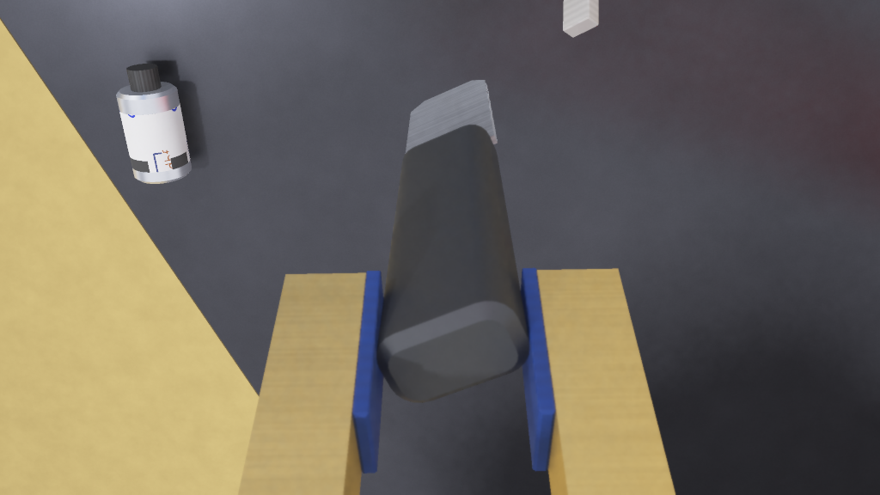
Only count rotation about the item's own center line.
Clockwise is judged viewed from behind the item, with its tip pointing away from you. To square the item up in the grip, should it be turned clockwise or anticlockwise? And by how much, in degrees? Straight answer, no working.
23 degrees clockwise
